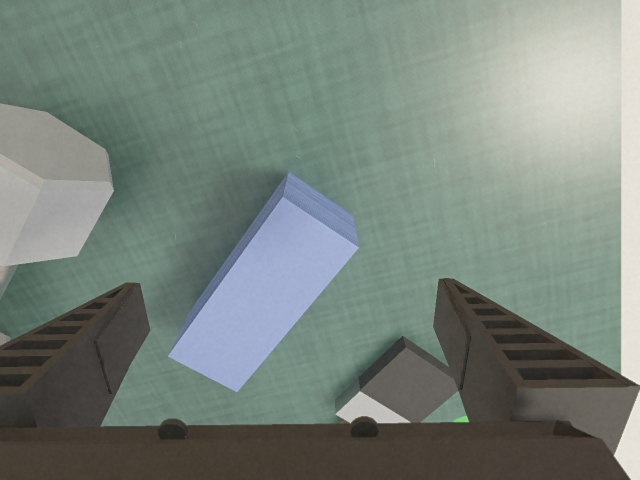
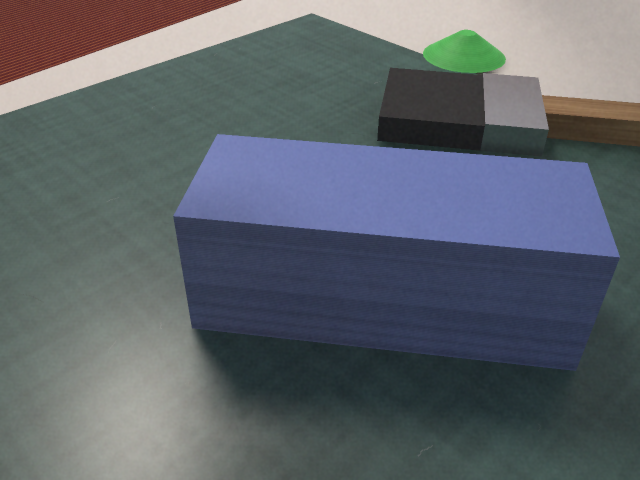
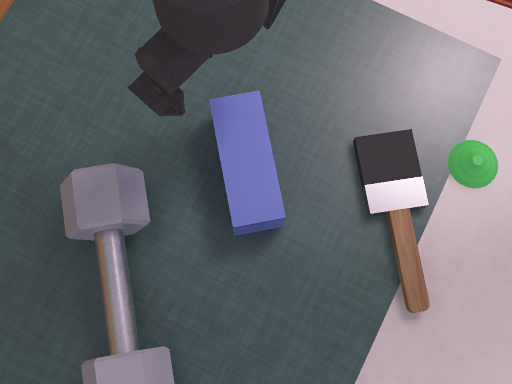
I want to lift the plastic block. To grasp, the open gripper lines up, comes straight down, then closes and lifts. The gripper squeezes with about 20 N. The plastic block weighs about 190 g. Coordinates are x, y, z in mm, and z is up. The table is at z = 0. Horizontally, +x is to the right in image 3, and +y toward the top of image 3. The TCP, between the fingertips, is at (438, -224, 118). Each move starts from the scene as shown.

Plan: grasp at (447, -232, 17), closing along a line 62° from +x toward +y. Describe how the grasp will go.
It slips out as the fingers close.

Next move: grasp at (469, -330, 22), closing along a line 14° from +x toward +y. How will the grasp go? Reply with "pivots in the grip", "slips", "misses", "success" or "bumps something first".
success

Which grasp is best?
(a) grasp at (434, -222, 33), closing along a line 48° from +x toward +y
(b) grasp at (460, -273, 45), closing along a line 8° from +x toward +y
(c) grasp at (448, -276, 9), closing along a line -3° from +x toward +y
(c)

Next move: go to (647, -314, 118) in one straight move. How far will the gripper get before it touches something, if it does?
All the way

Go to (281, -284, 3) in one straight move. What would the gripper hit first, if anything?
The dumbbell

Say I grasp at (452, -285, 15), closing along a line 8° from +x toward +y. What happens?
It's held firmly, and lifts cleanly.

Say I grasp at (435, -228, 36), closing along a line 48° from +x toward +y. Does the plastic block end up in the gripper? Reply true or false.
false

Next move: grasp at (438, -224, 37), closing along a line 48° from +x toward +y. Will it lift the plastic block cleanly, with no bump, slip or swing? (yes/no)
no

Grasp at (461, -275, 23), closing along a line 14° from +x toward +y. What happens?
It's held firmly, and lifts cleanly.

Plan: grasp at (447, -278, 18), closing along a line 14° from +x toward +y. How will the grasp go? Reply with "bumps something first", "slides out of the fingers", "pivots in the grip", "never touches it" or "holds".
holds

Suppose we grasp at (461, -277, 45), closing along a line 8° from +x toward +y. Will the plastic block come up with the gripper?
No.
